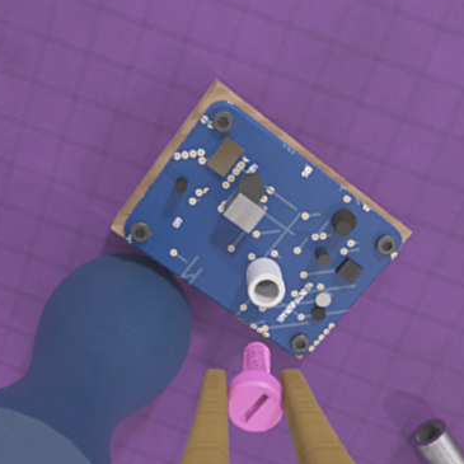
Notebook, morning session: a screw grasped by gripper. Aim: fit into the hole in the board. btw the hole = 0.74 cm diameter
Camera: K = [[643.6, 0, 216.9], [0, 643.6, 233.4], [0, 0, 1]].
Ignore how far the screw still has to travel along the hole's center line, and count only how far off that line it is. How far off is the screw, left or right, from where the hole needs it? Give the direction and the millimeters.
4.8 mm left
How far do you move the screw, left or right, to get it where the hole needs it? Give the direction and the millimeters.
4.8 mm right
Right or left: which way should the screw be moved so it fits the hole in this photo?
right
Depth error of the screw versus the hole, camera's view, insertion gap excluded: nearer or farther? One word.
nearer
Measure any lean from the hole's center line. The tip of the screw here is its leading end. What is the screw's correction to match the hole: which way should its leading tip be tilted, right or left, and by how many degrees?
Left, 4 degrees
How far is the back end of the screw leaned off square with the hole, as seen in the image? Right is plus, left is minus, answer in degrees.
-4°
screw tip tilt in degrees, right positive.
4
